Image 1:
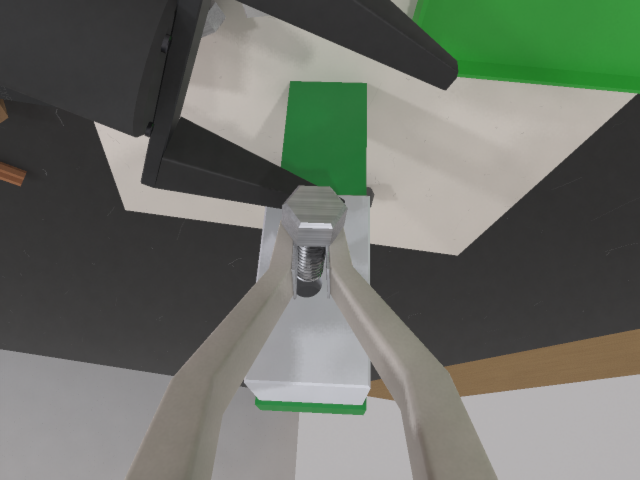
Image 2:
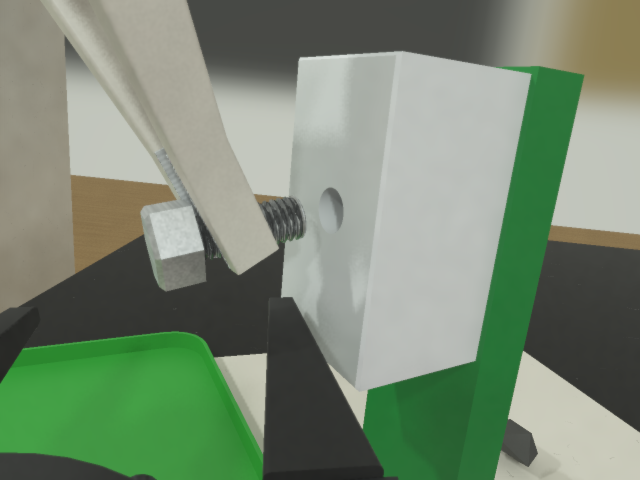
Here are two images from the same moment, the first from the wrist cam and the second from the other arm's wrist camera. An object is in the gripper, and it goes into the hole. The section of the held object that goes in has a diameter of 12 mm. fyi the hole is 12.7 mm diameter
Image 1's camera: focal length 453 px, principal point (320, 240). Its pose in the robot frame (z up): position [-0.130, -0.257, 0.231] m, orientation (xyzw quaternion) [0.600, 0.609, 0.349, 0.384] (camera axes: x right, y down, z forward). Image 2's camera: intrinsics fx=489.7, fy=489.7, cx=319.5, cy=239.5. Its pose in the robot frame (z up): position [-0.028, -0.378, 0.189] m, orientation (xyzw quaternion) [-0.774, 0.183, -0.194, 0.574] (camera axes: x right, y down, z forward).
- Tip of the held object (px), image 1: (308, 270)
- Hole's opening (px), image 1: (306, 282)
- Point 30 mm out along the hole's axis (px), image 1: (303, 250)
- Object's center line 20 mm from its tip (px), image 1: (311, 238)
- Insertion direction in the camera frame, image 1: [0.01, 0.46, 0.89]
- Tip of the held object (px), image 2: (298, 216)
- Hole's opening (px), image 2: (330, 210)
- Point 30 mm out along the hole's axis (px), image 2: (225, 214)
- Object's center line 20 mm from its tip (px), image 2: (224, 232)
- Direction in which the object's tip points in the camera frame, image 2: [0.90, -0.22, 0.38]
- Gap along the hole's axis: 9.5 mm
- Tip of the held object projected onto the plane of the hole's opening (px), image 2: (328, 215)
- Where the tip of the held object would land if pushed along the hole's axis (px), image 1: (308, 279)

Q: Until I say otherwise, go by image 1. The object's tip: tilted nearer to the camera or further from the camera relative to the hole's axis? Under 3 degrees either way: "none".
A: Nearer

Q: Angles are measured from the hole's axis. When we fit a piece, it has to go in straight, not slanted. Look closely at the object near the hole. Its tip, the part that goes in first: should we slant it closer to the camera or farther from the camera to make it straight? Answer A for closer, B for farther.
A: B

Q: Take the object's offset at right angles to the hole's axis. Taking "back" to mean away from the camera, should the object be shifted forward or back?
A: forward

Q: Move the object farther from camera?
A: No

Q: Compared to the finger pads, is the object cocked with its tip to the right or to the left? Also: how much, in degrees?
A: 5.7 degrees left
